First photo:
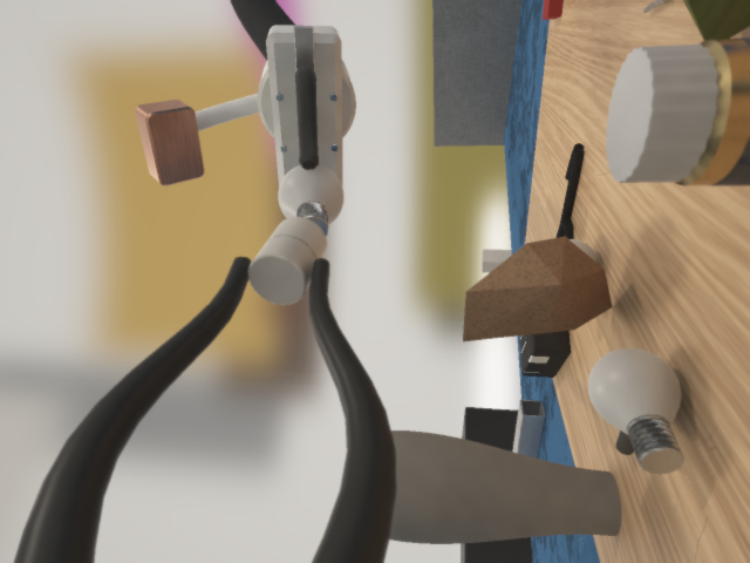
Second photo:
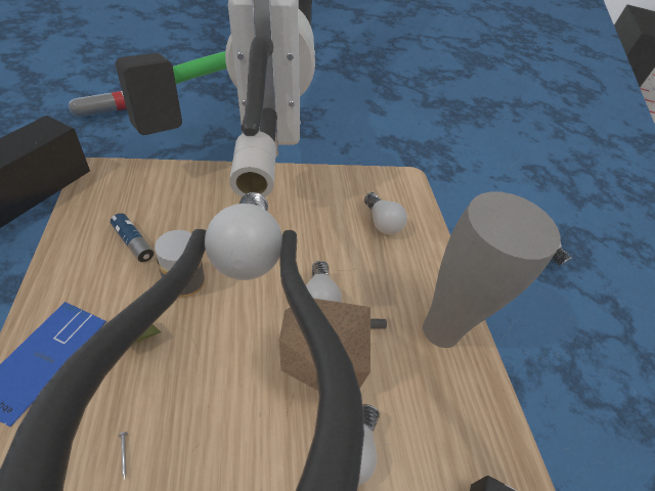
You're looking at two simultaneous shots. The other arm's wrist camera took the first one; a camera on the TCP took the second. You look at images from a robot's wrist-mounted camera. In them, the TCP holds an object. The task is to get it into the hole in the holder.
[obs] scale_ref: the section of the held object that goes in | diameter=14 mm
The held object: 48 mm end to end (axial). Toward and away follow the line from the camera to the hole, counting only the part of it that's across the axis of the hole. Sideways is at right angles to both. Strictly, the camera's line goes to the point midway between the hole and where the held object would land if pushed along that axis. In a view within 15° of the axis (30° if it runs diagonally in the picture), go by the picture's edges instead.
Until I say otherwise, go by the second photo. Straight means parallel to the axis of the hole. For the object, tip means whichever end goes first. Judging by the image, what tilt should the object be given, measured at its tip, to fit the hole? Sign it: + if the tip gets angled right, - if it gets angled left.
-4°
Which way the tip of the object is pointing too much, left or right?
It points too much to the right.
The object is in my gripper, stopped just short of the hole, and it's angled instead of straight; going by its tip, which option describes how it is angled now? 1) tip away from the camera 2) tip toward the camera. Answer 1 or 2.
1
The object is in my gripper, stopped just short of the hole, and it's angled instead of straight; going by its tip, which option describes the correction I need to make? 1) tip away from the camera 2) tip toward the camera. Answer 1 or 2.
2
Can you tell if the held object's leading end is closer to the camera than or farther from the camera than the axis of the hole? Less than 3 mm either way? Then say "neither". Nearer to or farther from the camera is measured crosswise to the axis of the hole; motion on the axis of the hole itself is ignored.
neither
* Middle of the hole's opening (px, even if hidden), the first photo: [301, 241]
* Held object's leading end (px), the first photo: [312, 229]
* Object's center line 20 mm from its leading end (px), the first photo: [311, 208]
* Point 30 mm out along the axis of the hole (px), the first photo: [320, 209]
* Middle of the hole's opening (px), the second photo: [251, 183]
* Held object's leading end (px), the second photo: [254, 204]
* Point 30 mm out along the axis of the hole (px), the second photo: [246, 229]
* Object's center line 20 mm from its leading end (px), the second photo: [248, 226]
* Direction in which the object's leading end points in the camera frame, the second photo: [-0.02, -0.56, 0.83]
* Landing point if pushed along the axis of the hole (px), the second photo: [256, 184]
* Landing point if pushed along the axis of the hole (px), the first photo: [303, 245]
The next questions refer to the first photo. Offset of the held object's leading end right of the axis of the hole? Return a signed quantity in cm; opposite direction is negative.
+0.16
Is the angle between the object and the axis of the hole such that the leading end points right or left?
Right
